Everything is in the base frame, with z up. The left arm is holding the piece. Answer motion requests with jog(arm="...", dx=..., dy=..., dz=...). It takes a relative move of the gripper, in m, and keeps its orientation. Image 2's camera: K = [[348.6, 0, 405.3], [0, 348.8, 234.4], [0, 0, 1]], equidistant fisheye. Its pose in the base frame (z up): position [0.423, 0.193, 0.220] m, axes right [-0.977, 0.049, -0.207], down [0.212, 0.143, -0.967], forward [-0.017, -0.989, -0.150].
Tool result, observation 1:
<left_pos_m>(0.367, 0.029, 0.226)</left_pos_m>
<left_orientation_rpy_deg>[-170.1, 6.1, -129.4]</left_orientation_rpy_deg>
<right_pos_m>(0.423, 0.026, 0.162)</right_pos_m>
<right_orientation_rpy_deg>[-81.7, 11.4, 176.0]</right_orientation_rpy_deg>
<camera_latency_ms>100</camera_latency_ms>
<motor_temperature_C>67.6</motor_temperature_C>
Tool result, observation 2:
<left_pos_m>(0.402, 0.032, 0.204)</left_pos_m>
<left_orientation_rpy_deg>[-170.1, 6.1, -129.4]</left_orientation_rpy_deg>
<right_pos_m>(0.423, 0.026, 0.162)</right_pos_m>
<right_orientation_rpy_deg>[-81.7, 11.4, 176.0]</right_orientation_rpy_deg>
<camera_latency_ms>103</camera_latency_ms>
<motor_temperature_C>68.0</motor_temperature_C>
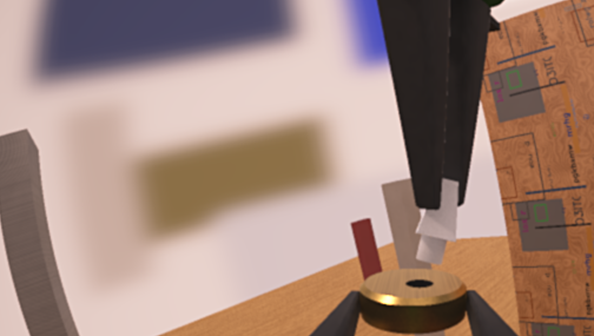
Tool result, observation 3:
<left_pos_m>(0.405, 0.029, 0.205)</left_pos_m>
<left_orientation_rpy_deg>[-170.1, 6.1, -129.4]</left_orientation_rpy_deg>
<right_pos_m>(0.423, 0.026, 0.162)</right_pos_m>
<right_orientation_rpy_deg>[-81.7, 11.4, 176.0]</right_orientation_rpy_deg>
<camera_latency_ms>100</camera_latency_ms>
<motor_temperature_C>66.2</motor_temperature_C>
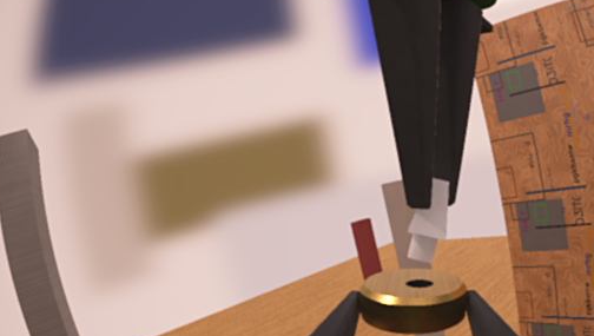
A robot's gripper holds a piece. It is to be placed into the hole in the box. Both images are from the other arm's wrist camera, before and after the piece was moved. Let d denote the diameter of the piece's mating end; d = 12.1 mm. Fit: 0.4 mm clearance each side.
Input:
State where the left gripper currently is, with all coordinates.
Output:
(0.405, 0.029, 0.205)

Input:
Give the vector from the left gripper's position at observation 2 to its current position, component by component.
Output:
(0.003, -0.003, 0.001)
